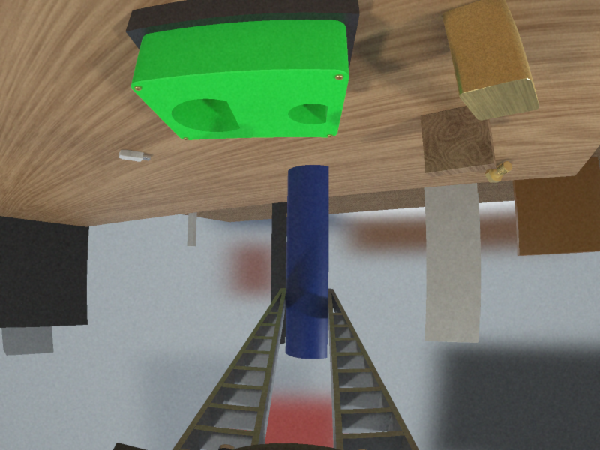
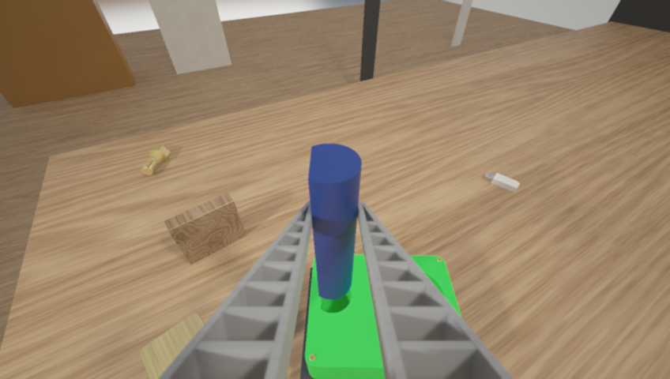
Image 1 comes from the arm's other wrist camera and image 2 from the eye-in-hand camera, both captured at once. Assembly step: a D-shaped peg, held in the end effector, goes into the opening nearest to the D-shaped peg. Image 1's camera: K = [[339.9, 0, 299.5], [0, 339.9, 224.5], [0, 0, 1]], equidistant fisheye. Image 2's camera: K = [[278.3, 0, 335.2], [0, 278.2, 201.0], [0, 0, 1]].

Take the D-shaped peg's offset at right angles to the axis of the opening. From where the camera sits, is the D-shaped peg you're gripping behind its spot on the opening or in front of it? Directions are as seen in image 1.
In front
